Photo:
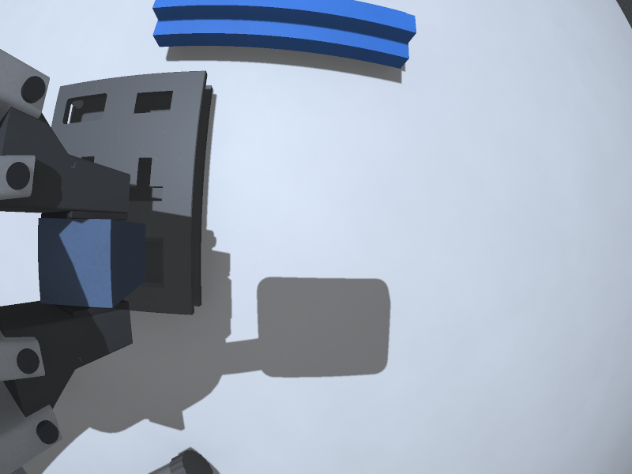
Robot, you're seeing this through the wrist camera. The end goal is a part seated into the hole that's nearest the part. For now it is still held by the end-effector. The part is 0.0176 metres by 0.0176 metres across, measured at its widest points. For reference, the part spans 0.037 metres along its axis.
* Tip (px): (119, 251)
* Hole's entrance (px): (140, 262)
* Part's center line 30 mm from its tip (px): (85, 259)
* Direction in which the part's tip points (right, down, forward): [-0.34, -0.01, 0.94]
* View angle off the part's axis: 16°
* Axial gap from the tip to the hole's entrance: 40 mm
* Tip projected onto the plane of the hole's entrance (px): (160, 245)
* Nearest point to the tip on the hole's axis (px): (94, 274)
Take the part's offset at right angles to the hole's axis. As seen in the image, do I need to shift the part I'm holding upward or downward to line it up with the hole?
downward
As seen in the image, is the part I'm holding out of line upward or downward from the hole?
upward
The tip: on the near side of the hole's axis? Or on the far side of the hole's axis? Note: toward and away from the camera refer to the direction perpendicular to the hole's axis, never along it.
Near side
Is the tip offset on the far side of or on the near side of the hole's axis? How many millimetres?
Near side, 11 mm
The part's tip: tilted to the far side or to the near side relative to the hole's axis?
Far side
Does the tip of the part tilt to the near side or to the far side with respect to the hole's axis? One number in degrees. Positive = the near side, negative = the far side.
-11
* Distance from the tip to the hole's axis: 12 mm
